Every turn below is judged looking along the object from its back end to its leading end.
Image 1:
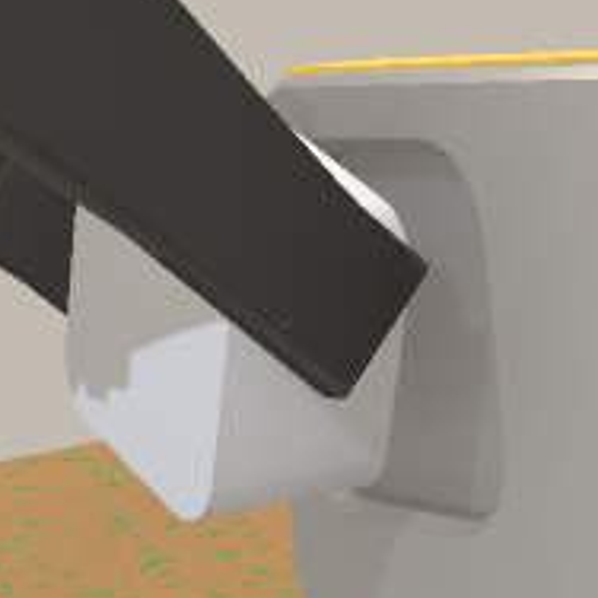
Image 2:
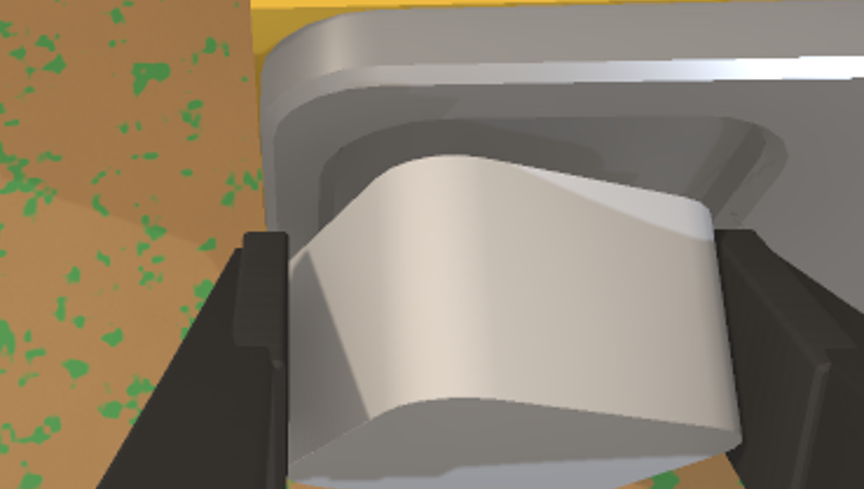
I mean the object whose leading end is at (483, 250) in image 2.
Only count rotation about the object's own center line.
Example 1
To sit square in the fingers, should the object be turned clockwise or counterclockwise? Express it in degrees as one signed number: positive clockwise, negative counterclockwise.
-23
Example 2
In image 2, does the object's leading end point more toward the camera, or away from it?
Away
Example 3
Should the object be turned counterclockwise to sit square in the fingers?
Yes
